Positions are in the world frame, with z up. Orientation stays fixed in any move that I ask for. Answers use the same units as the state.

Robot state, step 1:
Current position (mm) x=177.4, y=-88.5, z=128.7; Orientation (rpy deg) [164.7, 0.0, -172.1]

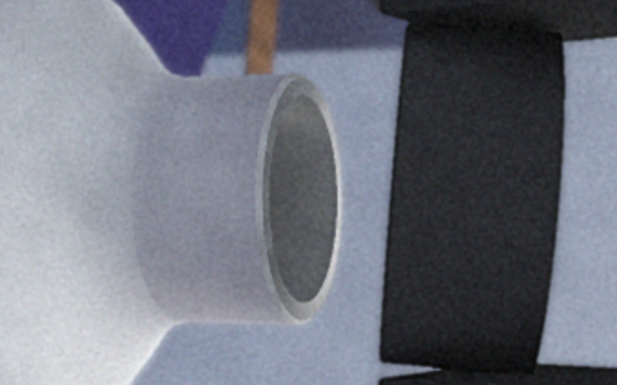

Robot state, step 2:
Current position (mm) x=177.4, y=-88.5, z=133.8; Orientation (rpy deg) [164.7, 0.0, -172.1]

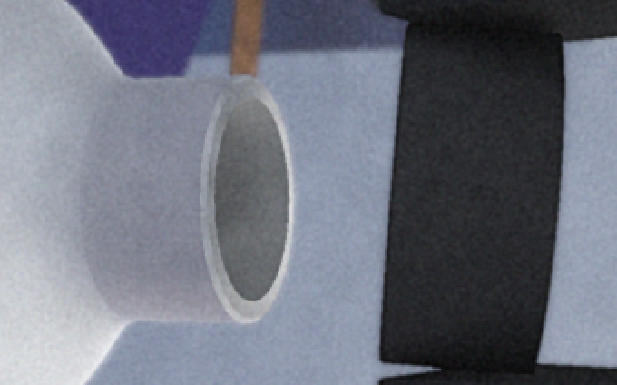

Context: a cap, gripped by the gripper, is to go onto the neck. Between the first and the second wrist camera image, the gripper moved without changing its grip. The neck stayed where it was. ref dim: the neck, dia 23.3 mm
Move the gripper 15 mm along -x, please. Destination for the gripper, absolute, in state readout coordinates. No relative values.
x=162.4, y=-88.5, z=133.8
